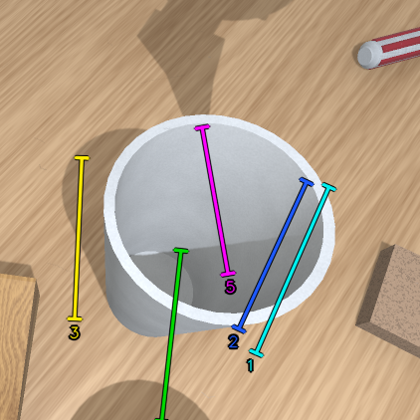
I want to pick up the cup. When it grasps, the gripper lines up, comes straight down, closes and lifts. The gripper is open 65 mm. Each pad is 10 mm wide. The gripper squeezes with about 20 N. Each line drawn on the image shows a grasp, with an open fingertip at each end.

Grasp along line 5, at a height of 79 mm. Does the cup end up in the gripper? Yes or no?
Yes
